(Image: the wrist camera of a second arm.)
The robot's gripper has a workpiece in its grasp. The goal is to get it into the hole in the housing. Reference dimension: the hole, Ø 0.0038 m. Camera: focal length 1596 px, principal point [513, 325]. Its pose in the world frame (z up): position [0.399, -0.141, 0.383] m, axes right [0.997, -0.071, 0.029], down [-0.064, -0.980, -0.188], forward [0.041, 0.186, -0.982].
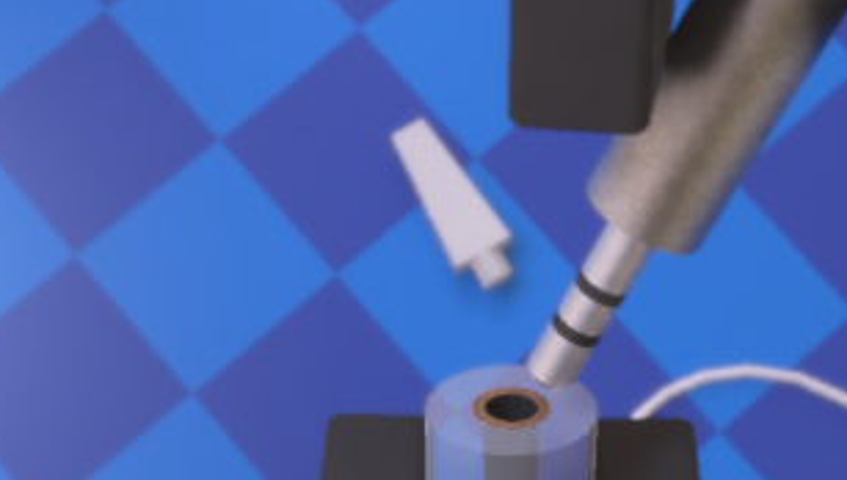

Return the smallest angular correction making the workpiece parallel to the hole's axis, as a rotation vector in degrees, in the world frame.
[-5, -16, 19]
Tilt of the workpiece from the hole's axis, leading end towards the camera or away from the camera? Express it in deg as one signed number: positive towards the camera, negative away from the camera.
-3
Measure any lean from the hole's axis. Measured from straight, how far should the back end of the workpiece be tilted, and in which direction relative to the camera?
3°, away from the camera
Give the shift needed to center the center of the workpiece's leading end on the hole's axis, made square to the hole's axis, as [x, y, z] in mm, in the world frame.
[-2.4, 0.4, -0.4]
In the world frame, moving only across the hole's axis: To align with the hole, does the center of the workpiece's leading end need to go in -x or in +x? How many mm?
-x, 2 mm
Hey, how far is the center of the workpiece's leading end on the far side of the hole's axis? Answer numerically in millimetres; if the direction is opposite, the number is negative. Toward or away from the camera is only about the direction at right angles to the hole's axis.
0
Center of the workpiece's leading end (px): [546, 377]
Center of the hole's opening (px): [511, 408]
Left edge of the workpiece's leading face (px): [530, 371]
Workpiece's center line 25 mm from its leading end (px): [729, 70]
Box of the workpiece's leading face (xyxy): [531, 366, 562, 389]
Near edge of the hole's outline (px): [510, 422]
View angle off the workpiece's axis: 61°
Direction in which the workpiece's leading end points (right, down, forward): [-0.44, 0.77, 0.47]
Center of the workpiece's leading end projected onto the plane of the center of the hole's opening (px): [546, 411]
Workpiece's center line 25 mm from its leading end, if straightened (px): [556, 23]
